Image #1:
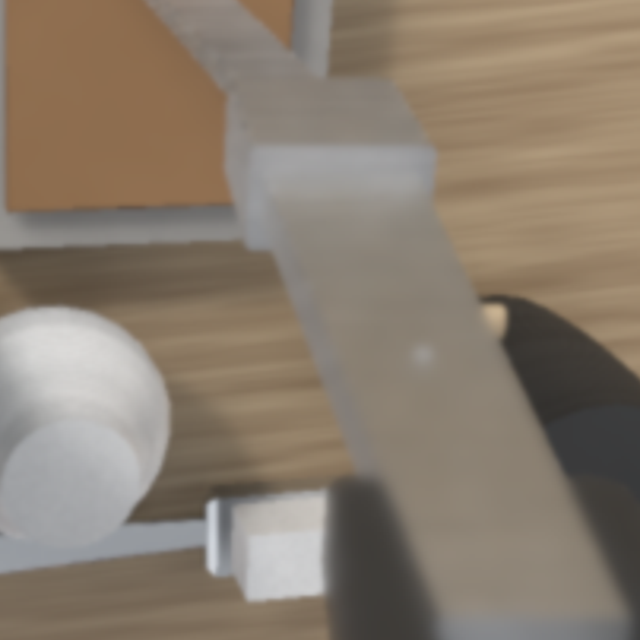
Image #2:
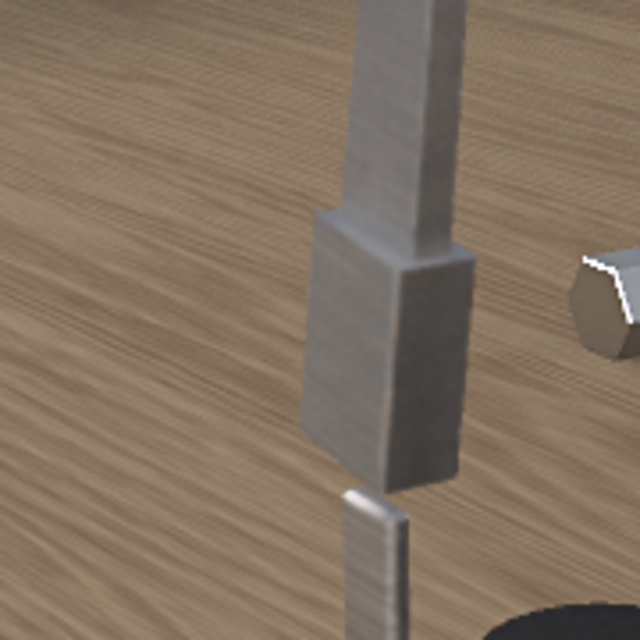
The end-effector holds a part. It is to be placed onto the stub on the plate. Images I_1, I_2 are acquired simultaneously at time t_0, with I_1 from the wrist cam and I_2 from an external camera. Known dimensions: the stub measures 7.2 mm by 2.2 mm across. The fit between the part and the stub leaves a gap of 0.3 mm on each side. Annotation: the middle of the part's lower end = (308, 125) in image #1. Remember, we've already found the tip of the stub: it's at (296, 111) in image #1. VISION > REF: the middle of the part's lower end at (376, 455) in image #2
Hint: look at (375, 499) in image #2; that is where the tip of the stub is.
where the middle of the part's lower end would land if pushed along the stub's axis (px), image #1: (296, 113)

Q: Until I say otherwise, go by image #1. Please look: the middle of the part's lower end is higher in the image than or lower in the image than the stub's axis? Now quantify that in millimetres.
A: 0.2 mm lower
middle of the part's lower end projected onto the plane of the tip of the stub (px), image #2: (377, 498)

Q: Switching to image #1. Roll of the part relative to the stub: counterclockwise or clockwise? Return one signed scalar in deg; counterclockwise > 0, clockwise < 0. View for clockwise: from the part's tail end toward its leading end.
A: 0
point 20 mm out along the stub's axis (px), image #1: (370, 188)

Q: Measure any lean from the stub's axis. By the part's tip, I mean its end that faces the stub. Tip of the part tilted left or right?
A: Right

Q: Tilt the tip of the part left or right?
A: Left
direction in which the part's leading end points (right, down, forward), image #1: [0.00, -0.48, 0.88]
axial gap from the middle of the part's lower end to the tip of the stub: 3.4 mm
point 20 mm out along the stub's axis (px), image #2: (373, 242)
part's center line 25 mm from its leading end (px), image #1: (354, 233)
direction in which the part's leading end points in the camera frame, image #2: [-0.08, 0.95, 0.30]
